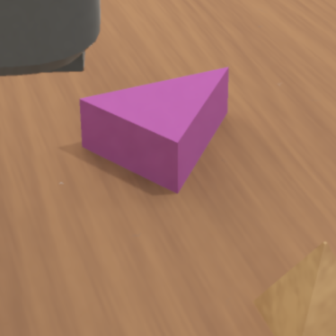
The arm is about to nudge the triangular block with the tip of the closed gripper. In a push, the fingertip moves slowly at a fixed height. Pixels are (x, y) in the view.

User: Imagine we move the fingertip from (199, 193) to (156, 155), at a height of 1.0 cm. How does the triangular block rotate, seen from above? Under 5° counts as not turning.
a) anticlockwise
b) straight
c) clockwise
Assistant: c
